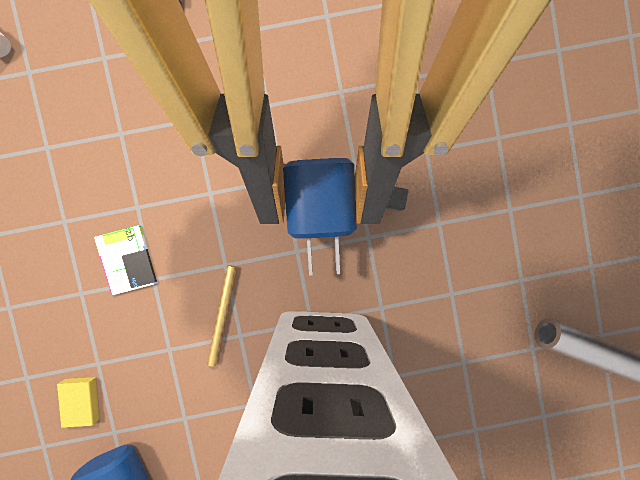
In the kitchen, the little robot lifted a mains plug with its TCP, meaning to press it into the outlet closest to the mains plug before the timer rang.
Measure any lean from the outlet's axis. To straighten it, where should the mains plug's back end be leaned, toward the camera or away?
It should be leaned away from the camera.
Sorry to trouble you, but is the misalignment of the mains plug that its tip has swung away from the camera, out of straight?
Yes
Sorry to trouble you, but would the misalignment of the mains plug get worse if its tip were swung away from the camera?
Yes
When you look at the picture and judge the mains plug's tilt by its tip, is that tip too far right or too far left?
The tip is too far right.
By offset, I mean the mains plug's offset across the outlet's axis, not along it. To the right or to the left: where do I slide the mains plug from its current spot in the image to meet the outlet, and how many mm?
To the right, 0.9 mm
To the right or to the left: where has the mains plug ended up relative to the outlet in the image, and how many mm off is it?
To the left, 0.9 mm
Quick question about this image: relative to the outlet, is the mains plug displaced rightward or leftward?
It's displaced leftward.
